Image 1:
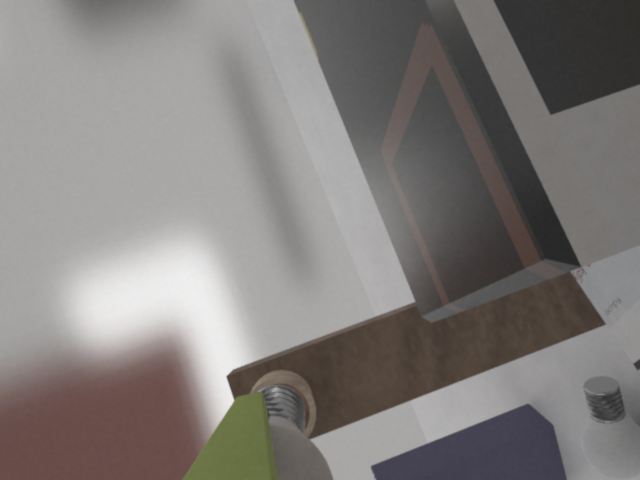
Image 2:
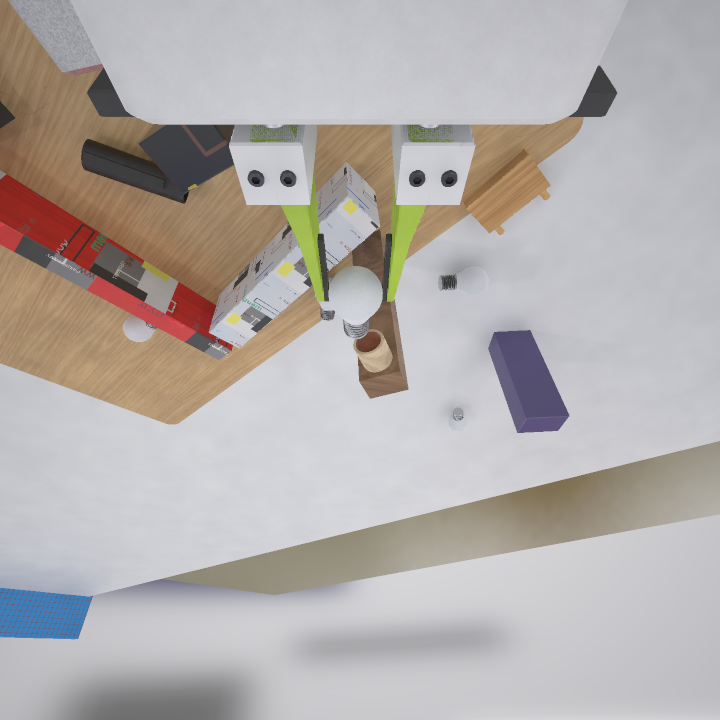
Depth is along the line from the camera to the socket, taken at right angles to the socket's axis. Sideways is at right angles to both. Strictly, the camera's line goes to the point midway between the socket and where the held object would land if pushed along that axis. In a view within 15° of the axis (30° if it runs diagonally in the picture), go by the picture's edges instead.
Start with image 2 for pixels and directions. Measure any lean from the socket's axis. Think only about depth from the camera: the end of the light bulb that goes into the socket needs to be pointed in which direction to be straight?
Toward the camera

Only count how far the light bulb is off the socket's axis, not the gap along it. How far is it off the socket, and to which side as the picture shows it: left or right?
2 mm to the left

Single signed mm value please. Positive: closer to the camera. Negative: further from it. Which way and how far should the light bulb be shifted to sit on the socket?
1

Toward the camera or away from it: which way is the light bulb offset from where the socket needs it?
Away

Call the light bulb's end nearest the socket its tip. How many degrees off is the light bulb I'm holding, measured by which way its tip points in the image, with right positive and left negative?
-15°
